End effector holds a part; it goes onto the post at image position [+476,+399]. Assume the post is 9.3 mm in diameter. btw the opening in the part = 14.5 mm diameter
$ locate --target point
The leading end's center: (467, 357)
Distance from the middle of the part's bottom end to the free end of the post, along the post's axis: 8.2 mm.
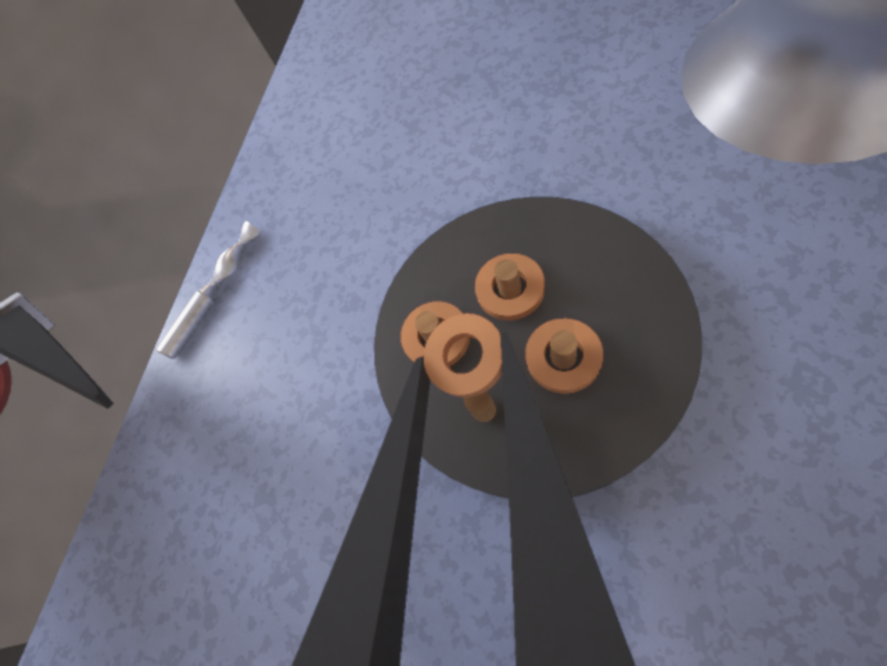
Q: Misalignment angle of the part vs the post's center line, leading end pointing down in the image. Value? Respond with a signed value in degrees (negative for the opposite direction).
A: -3
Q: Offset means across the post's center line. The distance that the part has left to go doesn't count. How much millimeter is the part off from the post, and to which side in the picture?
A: 1.7 mm to the left
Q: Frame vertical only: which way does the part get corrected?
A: Toward the bottom
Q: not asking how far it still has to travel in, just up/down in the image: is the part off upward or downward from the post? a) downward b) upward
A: b
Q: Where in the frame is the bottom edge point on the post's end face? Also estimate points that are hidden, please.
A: (477, 412)
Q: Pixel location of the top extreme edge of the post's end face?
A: (476, 386)
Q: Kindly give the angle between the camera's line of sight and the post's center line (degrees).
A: 16°
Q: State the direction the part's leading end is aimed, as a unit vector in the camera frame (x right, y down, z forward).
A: [0.35, 0.29, 0.89]
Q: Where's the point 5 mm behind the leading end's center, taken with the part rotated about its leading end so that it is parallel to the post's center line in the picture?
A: (464, 352)
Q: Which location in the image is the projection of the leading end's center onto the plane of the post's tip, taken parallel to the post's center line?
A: (471, 364)
